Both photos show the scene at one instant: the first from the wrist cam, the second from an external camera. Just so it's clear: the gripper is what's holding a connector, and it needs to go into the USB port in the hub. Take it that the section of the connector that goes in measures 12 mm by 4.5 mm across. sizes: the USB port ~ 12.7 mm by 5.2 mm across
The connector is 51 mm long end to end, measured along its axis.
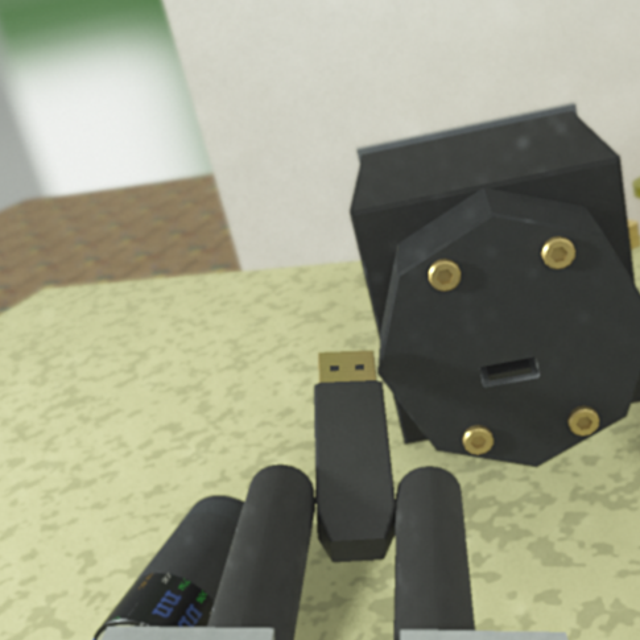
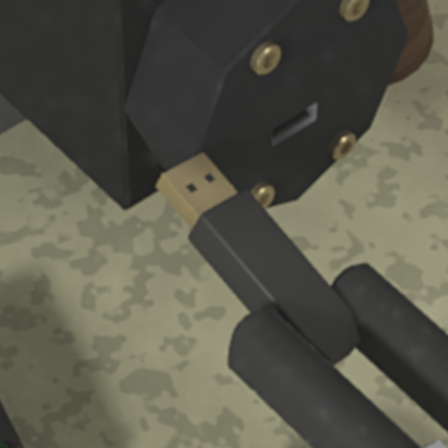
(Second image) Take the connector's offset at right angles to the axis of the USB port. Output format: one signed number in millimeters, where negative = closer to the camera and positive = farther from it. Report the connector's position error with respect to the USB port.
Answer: -28

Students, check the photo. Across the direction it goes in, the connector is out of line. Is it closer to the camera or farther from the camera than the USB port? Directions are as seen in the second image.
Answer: Closer

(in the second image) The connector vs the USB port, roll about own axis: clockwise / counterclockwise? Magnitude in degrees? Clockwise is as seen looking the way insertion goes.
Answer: clockwise, 13°

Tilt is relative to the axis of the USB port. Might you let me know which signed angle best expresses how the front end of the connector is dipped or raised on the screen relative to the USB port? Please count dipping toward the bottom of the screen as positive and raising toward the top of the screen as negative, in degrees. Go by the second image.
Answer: -7°

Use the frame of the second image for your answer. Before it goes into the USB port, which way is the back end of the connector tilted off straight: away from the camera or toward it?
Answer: The back end is tilted 16° away from the camera.

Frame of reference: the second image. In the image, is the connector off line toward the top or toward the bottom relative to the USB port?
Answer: Toward the bottom

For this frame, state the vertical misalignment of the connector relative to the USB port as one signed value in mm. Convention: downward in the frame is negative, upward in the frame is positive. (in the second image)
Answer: -23 mm
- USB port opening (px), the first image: (509, 372)
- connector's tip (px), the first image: (346, 358)
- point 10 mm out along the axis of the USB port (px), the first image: (514, 392)
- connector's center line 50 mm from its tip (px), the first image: (357, 545)
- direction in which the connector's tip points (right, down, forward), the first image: [-0.09, -0.63, 0.77]
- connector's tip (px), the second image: (179, 168)
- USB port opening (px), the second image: (294, 124)
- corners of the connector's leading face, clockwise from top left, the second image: (162, 173), (203, 151), (195, 164), (154, 186)
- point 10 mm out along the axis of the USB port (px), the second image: (325, 151)
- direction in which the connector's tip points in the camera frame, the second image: [-0.64, -0.77, 0.09]
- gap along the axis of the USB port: 3 mm
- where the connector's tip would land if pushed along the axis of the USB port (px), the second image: (170, 160)
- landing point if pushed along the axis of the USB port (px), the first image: (346, 353)

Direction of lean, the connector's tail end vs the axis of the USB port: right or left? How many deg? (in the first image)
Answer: right, 4°

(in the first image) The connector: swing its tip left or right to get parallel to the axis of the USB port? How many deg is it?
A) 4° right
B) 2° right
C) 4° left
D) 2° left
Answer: A
